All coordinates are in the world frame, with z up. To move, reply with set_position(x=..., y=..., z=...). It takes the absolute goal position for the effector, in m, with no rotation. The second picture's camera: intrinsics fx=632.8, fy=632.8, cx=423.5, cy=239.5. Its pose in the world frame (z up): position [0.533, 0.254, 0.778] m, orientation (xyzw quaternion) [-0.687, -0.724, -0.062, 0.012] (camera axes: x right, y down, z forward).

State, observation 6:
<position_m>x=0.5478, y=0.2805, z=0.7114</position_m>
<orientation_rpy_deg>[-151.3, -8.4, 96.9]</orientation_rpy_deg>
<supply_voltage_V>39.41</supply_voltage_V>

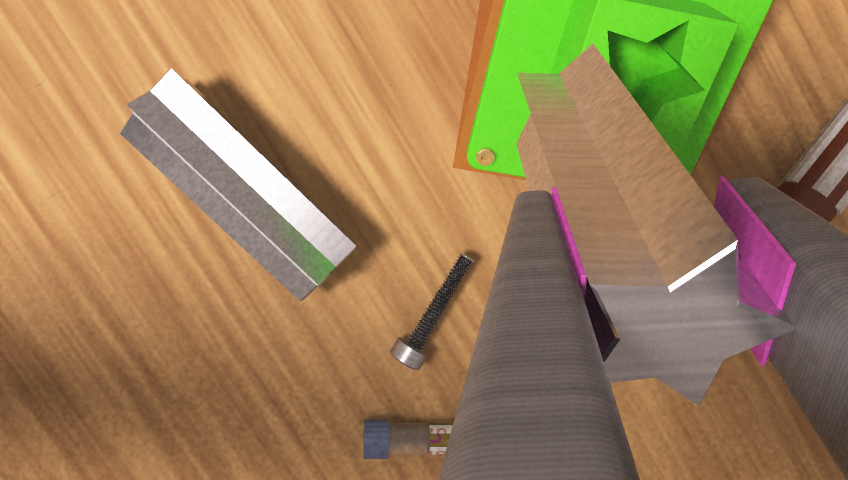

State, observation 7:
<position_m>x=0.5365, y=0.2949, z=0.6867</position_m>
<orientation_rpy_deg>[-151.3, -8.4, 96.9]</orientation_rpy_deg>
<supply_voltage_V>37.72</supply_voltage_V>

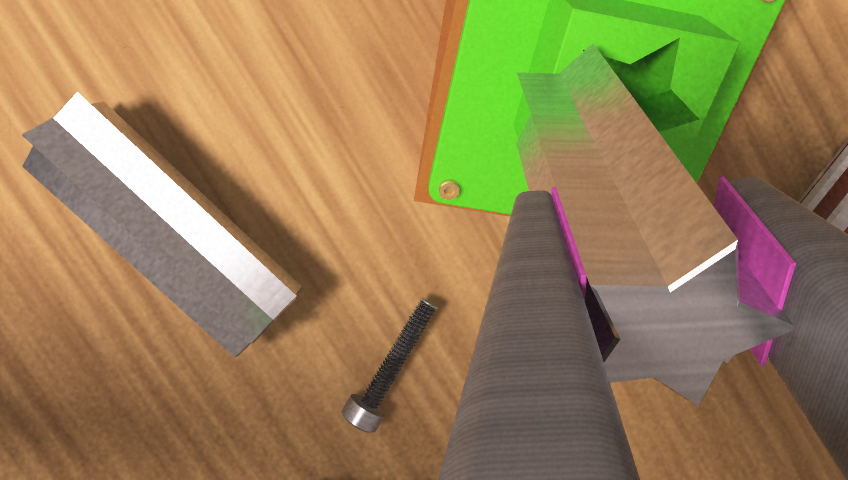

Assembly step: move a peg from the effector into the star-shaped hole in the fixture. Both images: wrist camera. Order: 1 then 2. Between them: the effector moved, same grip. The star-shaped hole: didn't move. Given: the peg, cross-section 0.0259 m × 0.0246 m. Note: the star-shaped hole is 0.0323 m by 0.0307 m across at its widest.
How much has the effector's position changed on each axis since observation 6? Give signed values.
x=-0.0113, y=0.0144, z=-0.0247
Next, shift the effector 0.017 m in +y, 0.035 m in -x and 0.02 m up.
set_position(x=0.5015, y=0.3119, z=0.7067)
